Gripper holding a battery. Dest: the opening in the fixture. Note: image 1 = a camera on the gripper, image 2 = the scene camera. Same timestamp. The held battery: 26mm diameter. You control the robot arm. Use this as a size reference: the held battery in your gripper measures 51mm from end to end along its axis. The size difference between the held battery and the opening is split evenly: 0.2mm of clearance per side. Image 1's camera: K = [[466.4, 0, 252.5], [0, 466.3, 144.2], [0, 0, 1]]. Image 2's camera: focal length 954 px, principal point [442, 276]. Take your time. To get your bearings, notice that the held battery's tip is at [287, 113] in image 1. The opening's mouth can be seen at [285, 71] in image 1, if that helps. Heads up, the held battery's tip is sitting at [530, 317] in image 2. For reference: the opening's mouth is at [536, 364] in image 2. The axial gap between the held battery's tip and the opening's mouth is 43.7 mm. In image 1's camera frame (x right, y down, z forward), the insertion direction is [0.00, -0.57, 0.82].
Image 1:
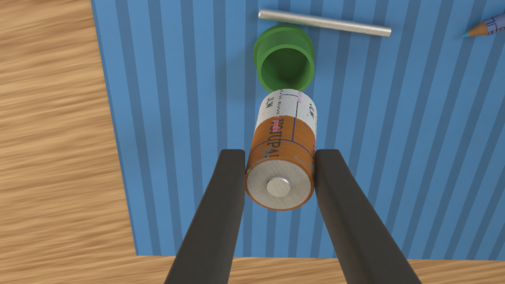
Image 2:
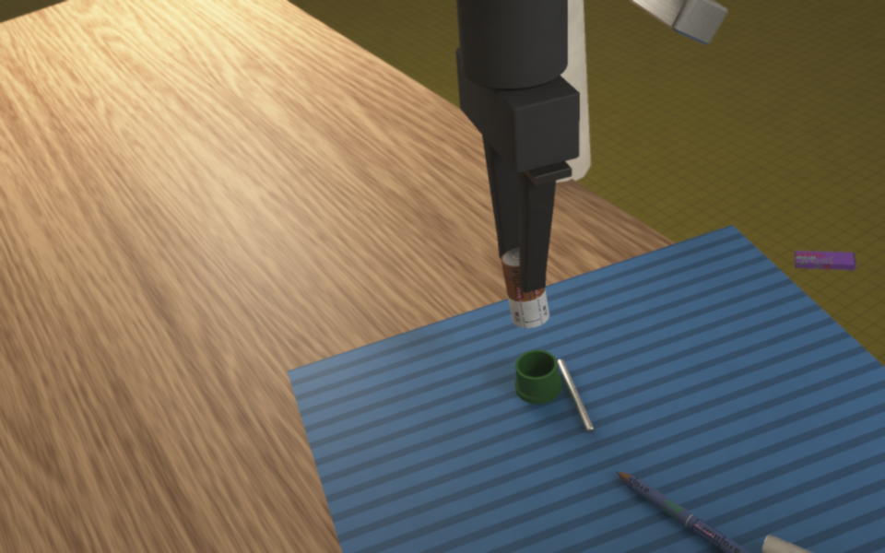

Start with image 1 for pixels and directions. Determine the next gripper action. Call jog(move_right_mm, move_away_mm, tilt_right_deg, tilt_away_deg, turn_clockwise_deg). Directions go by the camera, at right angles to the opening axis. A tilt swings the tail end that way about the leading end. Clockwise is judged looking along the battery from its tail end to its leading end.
jog(1.6, 0.4, 7, 0, 0)
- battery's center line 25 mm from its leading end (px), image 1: [283, 145]
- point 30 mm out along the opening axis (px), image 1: [289, 99]
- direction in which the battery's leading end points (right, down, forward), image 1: [0.13, -0.58, 0.81]
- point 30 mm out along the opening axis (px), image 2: [533, 333]
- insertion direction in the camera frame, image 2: [0.14, 0.77, 0.62]
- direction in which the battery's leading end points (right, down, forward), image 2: [0.19, 0.83, 0.52]
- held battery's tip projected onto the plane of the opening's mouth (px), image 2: [535, 362]
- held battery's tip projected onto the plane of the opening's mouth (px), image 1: [282, 71]
